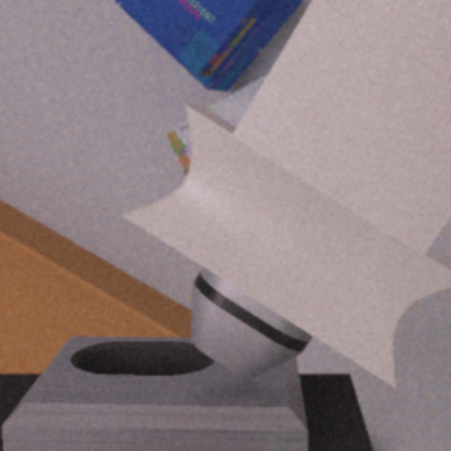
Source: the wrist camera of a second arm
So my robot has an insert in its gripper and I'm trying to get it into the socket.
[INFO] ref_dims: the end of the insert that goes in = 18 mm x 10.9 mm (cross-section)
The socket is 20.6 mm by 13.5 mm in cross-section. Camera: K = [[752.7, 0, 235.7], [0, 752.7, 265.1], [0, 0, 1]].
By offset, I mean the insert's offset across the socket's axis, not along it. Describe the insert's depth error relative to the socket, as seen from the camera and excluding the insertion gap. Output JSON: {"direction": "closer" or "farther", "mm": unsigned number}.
{"direction": "closer", "mm": 9.6}
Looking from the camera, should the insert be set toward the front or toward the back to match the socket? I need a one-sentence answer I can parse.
It should be set toward the back.
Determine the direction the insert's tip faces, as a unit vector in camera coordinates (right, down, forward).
[-0.51, 0.83, 0.22]
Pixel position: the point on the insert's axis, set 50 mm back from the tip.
[424, 40]
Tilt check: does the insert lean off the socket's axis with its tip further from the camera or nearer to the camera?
Further
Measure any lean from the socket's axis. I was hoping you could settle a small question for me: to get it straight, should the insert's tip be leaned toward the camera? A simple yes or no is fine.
Yes
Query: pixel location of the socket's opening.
[143, 357]
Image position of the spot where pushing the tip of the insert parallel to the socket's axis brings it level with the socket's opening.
[222, 379]
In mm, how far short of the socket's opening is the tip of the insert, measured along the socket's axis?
3.4 mm
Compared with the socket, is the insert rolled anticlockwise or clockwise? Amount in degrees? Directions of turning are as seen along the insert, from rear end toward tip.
Clockwise, 8°
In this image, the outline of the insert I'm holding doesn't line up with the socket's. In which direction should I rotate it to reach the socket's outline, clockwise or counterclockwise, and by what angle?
Counterclockwise, 8°.
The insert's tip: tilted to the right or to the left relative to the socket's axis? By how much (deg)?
Left, 30°
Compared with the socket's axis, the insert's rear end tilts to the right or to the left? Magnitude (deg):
Right, 30°
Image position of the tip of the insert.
[222, 356]
